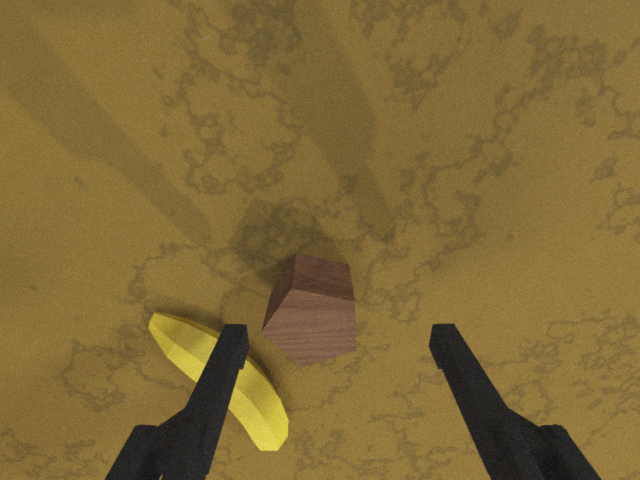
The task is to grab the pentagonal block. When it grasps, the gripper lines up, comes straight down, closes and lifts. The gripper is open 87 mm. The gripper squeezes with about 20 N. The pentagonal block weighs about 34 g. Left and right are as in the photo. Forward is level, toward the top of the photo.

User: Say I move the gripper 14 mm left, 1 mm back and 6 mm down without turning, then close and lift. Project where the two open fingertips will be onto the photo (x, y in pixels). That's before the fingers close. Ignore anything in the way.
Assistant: (223, 329) and (398, 328)

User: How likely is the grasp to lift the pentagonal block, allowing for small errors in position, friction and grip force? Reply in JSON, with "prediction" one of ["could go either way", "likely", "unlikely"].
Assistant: {"prediction": "could go either way"}

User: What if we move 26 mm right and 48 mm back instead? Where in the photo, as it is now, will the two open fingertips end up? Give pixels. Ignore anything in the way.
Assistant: (304, 404) and (464, 404)
